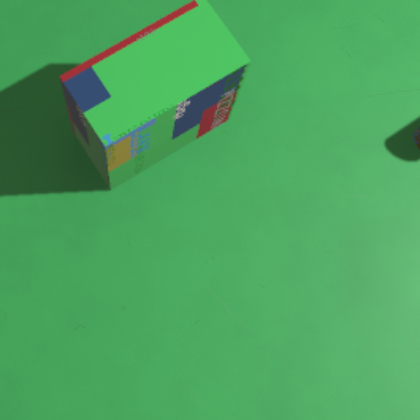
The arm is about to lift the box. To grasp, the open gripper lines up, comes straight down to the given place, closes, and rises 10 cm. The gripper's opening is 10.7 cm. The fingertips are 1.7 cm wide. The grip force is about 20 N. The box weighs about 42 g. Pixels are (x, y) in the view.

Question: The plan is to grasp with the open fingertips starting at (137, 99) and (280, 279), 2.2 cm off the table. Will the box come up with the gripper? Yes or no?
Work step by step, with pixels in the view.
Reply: Way in: a finger hits the box at (121, 69).
Answer: No
